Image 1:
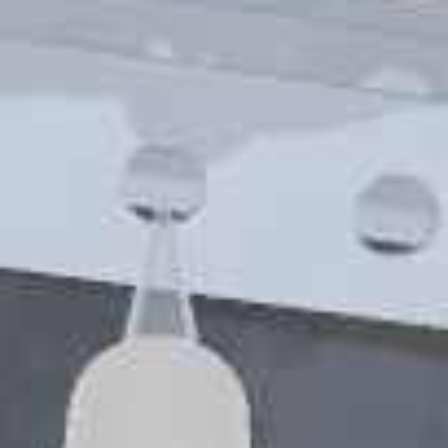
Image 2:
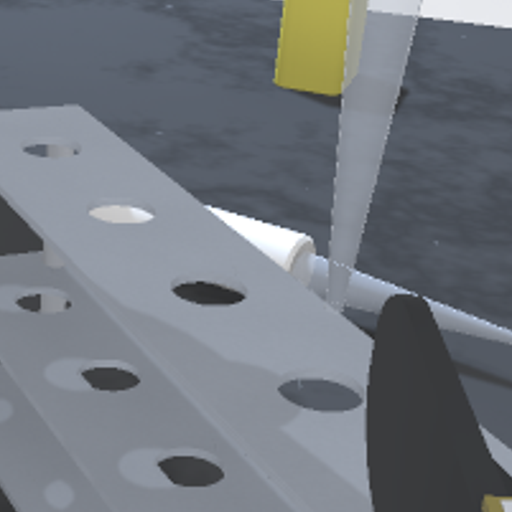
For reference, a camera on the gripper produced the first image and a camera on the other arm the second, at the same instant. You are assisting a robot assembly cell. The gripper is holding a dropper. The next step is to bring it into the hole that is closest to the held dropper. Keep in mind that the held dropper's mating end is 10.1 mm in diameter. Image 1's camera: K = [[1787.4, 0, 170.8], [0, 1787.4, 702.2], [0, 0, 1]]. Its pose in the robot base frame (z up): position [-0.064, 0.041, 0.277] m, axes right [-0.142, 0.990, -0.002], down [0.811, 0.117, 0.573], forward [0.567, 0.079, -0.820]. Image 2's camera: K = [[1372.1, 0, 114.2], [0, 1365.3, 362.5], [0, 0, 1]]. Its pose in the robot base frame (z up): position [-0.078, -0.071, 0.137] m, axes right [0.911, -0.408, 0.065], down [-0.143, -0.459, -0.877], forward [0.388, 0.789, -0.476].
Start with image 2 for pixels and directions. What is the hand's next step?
It's lined up and straight, so slide it straight in.
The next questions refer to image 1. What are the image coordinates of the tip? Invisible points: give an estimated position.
(163, 213)
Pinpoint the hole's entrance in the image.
(163, 183)
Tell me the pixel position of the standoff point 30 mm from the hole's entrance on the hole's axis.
(162, 273)
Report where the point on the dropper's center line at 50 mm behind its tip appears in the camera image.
(159, 395)
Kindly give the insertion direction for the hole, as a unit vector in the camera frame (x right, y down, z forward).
[0.00, -0.57, 0.82]
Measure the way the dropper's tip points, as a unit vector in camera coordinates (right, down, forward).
[0.00, -0.58, 0.81]
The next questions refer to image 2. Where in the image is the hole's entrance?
(321, 389)
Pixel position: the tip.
(333, 310)
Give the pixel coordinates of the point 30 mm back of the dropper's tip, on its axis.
(374, 63)
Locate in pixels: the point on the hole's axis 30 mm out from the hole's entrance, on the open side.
(358, 158)
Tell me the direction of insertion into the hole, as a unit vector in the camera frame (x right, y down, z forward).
[-0.07, 0.88, 0.48]
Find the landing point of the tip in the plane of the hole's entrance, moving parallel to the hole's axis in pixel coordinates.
(320, 389)
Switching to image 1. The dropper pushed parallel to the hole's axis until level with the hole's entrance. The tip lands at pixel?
(163, 183)
